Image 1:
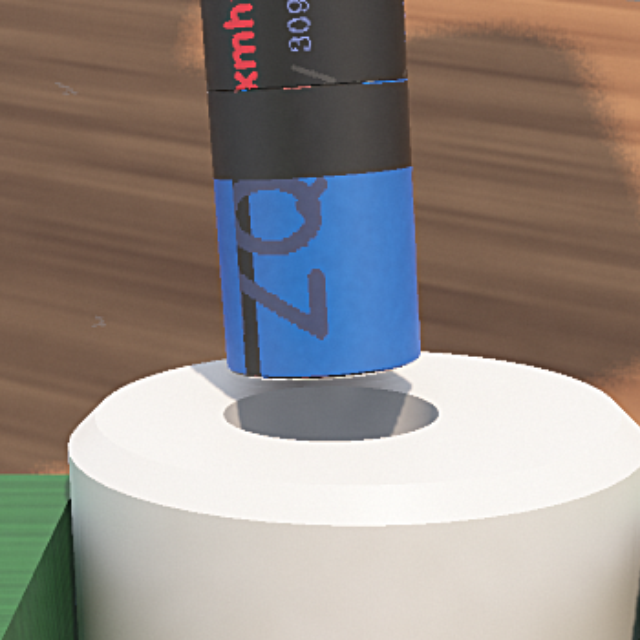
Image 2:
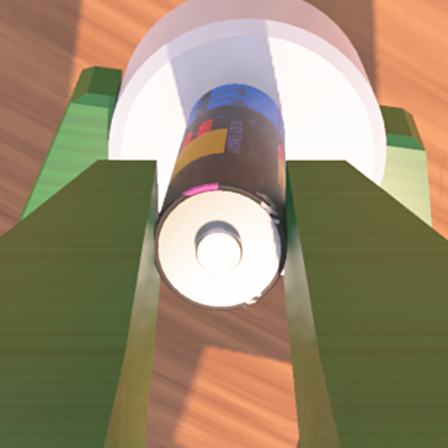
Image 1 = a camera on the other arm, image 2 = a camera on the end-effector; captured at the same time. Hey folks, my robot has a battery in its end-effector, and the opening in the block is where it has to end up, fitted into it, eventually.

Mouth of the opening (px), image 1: (331, 412)
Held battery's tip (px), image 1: (324, 364)
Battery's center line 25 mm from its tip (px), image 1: (302, 13)
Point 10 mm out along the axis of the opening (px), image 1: (330, 272)
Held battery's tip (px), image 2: (235, 131)
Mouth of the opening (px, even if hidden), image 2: (234, 164)
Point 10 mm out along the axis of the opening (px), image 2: (234, 188)
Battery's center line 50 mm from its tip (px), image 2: (219, 249)
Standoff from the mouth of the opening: 2.1 mm
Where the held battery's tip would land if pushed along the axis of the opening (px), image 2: (235, 126)
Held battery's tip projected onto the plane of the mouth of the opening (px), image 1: (324, 392)

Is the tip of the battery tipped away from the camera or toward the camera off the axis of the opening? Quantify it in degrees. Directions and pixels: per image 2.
Away, 5°

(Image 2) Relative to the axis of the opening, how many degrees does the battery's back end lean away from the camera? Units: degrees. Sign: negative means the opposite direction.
-5

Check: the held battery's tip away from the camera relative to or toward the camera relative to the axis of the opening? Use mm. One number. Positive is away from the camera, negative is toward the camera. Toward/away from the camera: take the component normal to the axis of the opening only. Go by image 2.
-5.8

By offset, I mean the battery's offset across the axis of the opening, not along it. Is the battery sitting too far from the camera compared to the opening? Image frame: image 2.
No

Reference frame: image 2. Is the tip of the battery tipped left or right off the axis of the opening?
Right

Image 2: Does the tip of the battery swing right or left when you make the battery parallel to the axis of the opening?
Left

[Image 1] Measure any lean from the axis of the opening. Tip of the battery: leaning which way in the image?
Right
